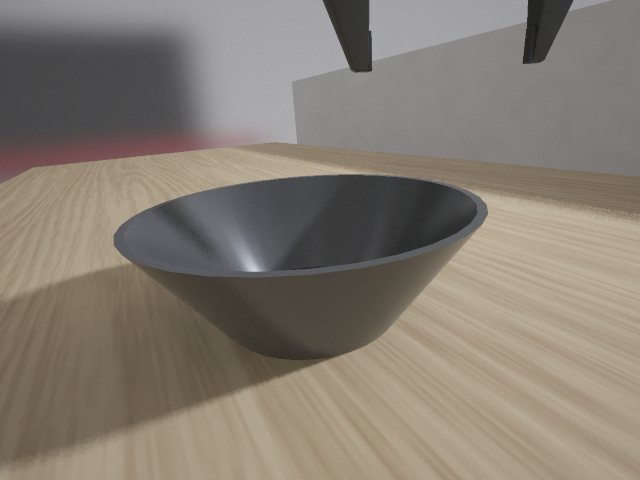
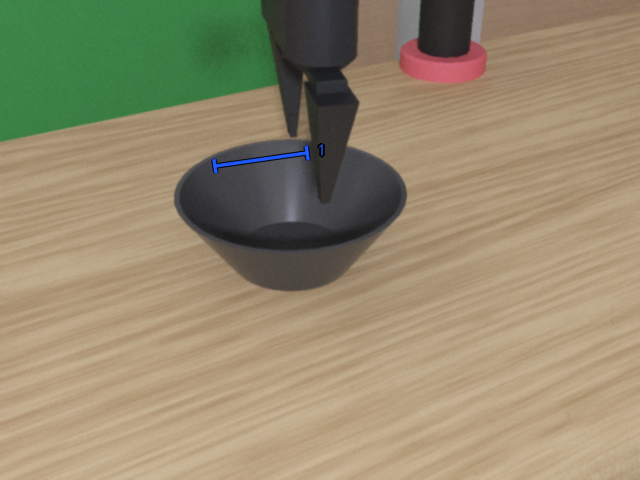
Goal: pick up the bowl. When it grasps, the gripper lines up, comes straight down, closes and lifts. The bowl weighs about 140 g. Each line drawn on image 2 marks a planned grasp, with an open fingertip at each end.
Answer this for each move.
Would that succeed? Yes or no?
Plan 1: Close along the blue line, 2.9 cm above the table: No
